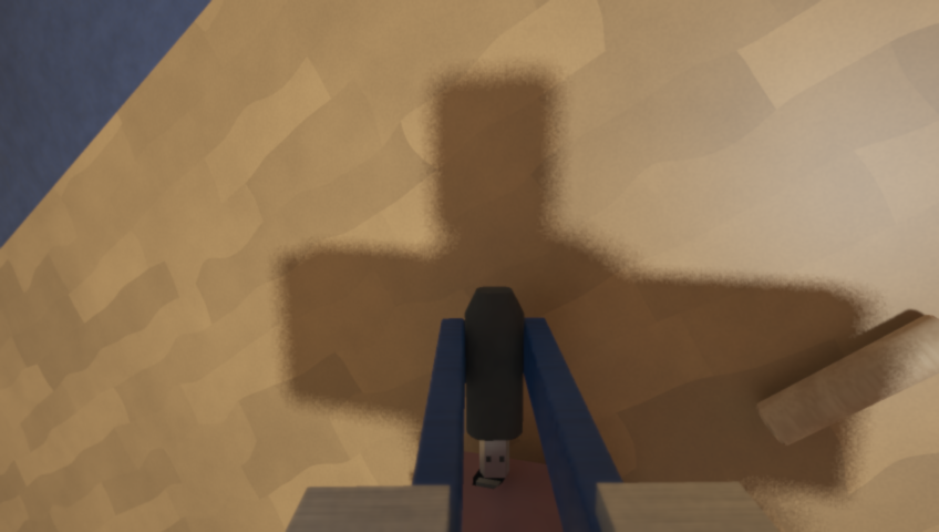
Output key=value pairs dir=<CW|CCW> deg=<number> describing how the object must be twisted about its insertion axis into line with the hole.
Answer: dir=CW deg=23.3

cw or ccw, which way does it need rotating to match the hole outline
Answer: cw

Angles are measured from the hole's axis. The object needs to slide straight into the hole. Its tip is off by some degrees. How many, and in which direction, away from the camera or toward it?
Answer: 2.9 degrees, away from the camera.

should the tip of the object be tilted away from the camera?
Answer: no

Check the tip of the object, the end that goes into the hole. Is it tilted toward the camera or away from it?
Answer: Away from it

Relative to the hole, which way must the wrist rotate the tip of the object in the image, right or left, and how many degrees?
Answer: Right, 3.3 degrees

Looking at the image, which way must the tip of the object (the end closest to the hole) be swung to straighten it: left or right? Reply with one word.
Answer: right

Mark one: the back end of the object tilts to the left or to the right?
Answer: right

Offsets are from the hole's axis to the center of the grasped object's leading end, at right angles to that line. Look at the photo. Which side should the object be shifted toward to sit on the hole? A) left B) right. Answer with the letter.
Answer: A

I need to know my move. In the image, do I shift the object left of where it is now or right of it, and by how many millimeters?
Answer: Left of it, 1.8 mm

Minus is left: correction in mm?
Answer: -1.8 mm
